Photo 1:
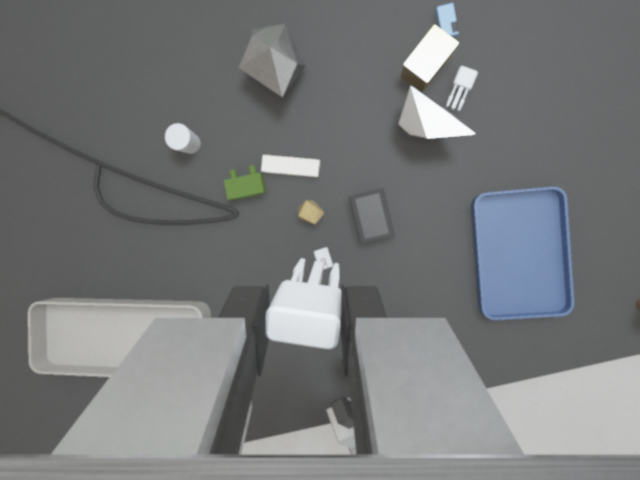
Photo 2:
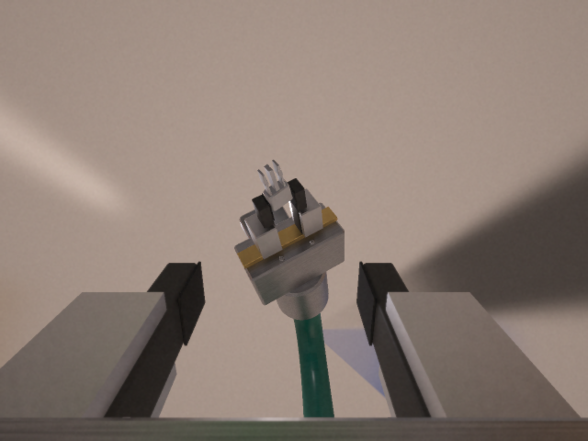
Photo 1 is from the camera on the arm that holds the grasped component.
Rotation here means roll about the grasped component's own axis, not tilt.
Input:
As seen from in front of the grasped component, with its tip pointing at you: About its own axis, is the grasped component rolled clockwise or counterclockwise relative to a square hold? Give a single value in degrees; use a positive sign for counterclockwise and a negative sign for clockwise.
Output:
6
